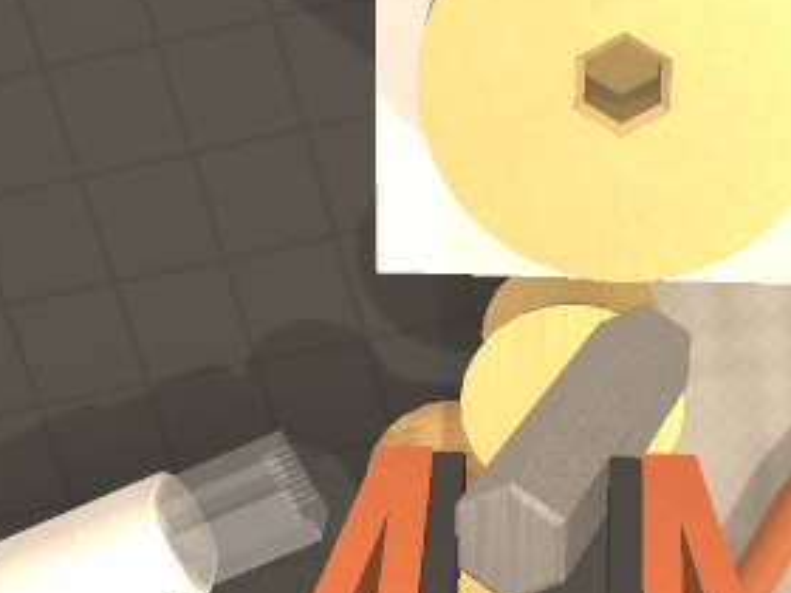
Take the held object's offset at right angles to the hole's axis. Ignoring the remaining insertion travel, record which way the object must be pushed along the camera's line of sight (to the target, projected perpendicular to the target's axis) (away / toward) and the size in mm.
Toward, 3.8 mm
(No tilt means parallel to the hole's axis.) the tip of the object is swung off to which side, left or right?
right
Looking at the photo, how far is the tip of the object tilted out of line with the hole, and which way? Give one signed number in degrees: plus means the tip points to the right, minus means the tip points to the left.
13.8°
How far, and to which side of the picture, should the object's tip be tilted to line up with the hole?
13.8° to the left
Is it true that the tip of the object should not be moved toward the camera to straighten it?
No
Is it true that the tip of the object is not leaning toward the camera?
Yes
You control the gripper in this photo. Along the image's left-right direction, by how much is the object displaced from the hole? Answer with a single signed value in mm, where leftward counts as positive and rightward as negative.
-1.0 mm
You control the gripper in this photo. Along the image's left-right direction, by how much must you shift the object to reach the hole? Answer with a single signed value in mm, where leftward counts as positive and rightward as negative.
+1.0 mm
